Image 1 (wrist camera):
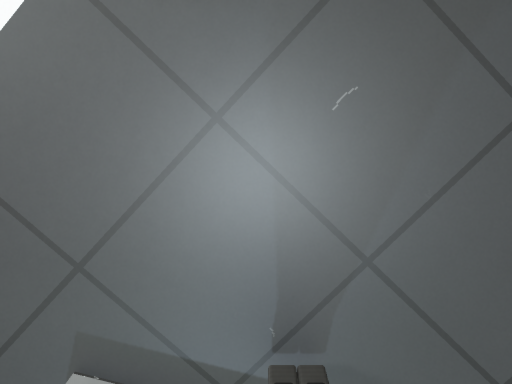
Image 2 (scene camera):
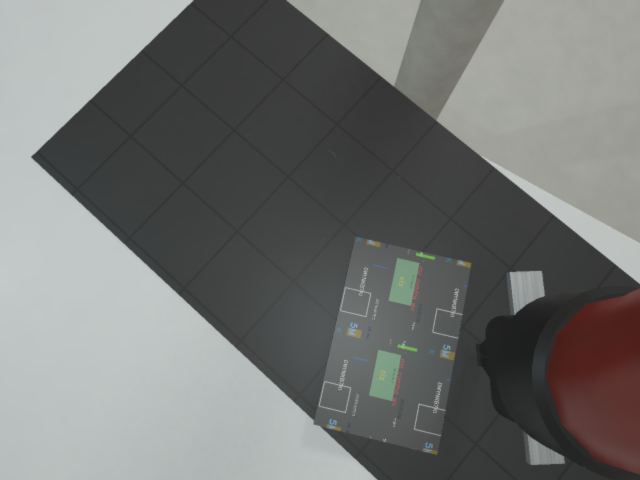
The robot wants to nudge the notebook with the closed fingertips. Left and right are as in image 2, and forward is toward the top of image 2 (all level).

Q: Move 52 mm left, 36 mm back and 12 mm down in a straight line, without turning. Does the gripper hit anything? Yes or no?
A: Yes
